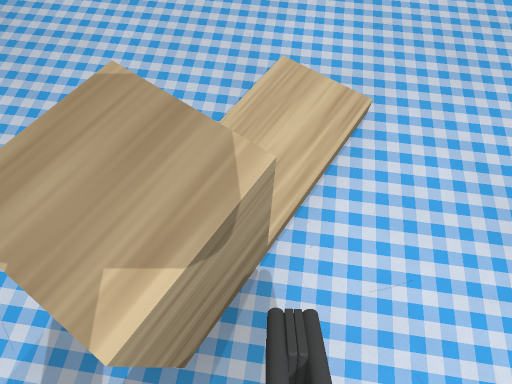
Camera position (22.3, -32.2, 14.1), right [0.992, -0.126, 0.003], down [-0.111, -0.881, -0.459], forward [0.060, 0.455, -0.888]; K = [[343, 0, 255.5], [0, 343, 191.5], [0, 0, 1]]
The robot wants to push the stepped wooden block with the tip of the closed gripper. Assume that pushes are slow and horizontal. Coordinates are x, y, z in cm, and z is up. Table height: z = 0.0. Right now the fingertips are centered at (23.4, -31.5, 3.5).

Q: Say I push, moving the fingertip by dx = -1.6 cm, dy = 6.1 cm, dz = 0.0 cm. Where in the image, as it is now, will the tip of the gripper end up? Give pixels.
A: (219, 162)

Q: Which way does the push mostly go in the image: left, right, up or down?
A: up

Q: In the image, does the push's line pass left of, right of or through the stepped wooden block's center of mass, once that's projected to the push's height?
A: Right of it

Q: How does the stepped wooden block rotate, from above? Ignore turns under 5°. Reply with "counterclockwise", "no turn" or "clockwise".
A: counterclockwise
